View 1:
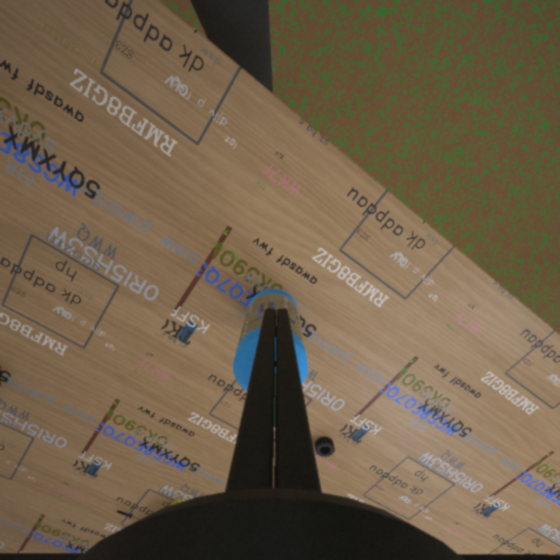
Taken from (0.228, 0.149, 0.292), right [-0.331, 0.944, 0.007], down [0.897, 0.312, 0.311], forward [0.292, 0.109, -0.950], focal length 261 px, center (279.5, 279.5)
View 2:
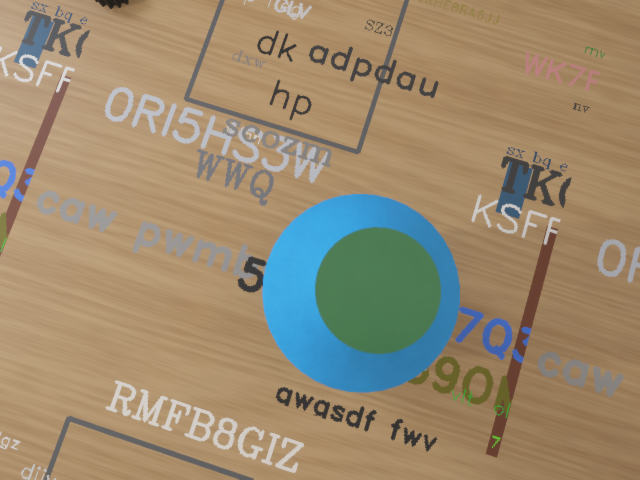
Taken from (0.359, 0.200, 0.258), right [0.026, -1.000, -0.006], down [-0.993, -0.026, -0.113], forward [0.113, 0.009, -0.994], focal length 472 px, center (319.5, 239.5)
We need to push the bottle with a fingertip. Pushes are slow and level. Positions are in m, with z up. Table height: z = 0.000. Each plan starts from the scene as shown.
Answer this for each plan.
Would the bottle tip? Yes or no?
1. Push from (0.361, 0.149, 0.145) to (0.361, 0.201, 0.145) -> Yes
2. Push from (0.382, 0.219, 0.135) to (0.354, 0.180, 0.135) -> Yes
